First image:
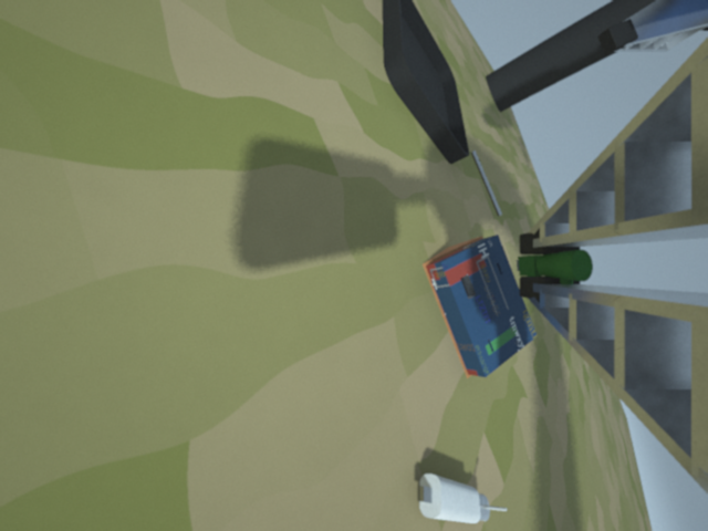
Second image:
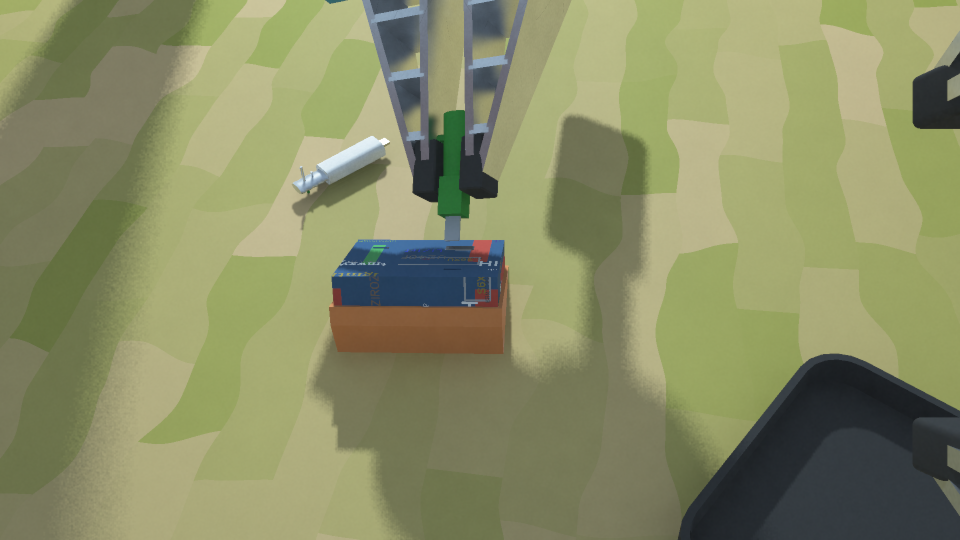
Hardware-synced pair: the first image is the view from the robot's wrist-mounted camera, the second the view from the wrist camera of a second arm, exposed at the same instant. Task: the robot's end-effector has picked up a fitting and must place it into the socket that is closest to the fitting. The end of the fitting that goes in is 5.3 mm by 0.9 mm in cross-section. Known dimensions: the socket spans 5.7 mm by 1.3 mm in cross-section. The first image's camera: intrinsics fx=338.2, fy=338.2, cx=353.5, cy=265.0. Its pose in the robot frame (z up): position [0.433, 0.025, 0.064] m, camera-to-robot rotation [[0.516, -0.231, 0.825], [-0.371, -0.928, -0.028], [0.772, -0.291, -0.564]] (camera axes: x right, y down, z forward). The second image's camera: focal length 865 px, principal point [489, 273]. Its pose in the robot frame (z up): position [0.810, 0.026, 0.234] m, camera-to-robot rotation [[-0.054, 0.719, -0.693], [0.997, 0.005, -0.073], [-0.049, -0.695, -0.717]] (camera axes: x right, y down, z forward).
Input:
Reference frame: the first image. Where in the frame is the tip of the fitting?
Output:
[517, 265]
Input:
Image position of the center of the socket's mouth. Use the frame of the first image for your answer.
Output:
[499, 268]
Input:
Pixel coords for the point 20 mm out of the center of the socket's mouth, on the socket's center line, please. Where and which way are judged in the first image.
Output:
[537, 262]
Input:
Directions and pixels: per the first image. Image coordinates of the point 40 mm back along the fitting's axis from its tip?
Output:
[573, 265]
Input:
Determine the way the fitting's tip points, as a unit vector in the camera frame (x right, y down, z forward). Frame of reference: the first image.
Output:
[0.00, 0.00, 1.00]
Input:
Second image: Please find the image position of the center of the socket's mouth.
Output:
[452, 269]
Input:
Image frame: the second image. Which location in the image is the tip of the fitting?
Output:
[451, 240]
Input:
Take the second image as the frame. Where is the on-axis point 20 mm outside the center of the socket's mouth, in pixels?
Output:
[450, 211]
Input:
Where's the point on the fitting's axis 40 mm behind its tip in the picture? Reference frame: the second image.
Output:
[458, 126]
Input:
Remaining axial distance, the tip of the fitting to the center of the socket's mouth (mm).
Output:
10 mm
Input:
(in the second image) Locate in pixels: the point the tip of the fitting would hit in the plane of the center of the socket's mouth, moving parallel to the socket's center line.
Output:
[452, 269]
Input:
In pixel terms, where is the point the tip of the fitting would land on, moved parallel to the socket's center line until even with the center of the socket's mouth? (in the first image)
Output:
[499, 268]
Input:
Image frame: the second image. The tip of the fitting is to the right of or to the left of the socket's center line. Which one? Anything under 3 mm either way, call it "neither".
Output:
neither
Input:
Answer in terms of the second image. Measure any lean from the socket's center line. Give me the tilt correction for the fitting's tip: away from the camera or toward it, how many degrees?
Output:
Away from the camera, 28.4°
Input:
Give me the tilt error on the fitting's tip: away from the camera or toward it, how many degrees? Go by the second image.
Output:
Toward the camera, 28.4°
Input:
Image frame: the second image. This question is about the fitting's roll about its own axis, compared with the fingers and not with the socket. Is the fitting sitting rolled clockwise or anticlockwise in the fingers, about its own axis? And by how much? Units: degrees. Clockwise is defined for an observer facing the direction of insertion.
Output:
Can't tell exactly from this view: somewhere between 21.0° clockwise and 9.0° anticlockwise. A closer look or another angle would help.
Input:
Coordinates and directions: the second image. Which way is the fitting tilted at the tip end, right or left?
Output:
Left
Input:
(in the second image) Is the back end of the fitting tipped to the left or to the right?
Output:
right
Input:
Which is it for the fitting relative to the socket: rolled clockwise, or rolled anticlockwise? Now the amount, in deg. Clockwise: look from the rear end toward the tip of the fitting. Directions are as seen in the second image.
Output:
Hard to tell from this view: somewhere between 31.0° clockwise and 1.0° clockwise. I'd look again from closer, or from another side.
